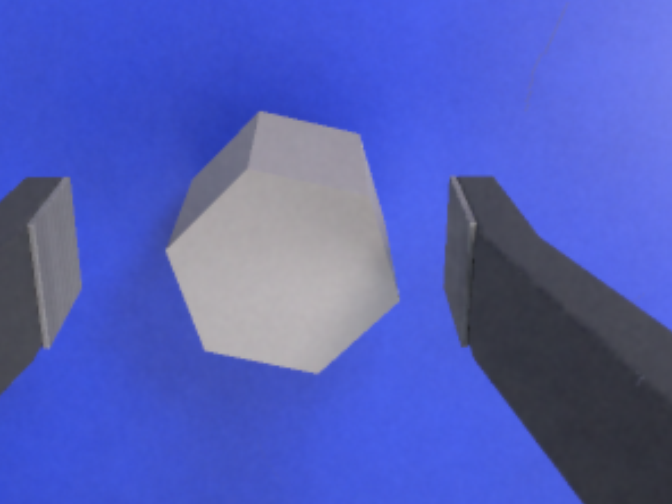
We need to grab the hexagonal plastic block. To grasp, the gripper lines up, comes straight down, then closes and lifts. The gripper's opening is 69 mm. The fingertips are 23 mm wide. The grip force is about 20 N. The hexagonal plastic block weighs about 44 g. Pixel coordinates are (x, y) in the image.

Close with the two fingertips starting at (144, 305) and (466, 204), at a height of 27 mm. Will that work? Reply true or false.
true
